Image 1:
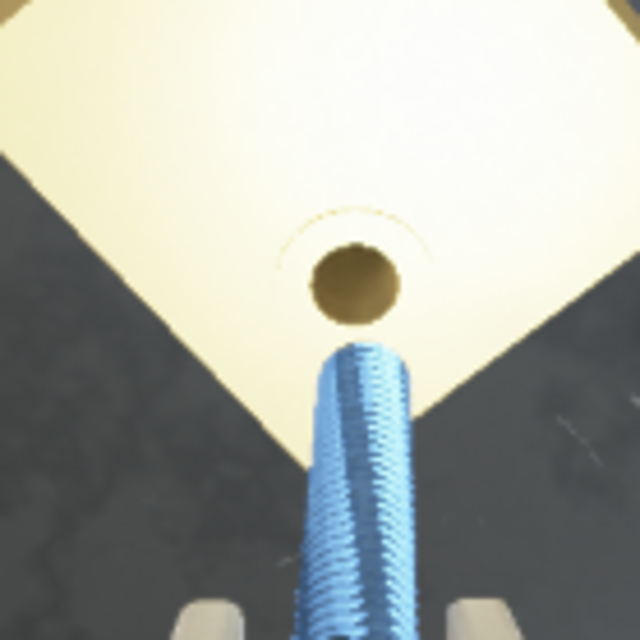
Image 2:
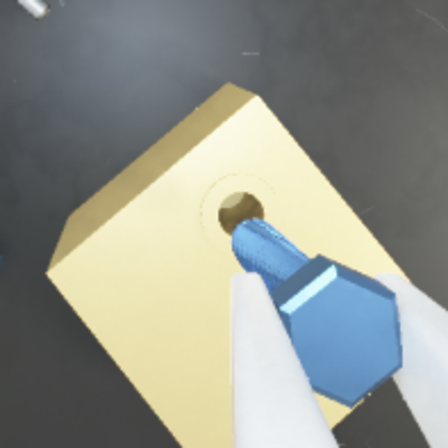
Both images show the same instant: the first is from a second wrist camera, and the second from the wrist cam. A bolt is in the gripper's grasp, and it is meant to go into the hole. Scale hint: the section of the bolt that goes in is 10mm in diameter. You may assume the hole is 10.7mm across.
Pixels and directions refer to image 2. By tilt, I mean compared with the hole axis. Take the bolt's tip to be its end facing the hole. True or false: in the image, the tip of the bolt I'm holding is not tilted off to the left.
False
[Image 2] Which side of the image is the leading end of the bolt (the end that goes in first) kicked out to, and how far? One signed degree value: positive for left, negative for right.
3°
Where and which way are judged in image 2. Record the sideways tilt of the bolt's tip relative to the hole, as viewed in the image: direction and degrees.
Left, 3°
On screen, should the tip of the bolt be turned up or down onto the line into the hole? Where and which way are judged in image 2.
up
